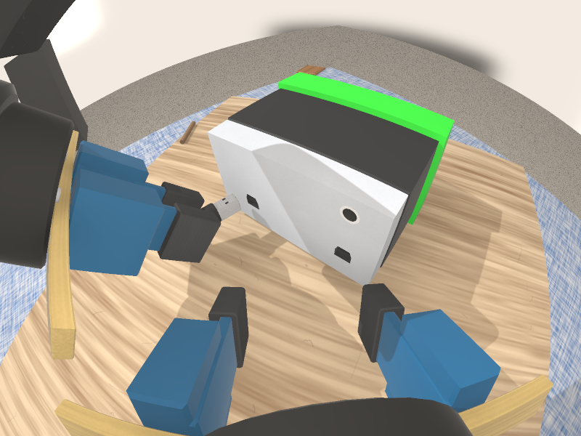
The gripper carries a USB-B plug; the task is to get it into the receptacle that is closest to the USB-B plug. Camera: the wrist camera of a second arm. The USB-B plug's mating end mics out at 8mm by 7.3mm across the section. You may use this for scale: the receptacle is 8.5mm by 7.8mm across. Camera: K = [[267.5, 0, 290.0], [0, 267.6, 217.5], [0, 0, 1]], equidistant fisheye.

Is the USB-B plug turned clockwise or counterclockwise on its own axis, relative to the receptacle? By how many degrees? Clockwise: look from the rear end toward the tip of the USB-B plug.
Unclear from this view: somewhere between 6° clockwise and 25° counterclockwise. A closer look or another angle would help.
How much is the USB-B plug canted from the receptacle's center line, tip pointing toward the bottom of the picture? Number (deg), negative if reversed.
12
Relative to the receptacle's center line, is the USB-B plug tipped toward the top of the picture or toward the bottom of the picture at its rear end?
up
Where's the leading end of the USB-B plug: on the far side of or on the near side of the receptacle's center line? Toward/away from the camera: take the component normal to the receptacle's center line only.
far side
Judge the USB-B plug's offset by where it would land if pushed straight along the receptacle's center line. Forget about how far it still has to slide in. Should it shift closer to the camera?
Yes
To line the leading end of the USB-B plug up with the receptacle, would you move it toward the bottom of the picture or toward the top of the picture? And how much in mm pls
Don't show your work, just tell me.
down, 6 mm
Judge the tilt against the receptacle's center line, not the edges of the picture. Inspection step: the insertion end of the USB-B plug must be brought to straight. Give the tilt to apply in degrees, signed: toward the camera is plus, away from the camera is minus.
-9°
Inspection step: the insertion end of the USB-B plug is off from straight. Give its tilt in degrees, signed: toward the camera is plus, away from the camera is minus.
9°
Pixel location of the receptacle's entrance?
[252, 201]
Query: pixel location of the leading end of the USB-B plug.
[236, 200]
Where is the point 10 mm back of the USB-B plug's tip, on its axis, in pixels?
[220, 210]
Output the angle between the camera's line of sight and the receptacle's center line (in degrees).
66°
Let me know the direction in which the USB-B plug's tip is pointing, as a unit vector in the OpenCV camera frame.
[0.80, -0.49, 0.35]
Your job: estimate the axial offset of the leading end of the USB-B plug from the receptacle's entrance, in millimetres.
5 mm
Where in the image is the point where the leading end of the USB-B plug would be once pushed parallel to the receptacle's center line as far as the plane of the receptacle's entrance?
[243, 195]
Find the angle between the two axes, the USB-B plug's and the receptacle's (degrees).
15°
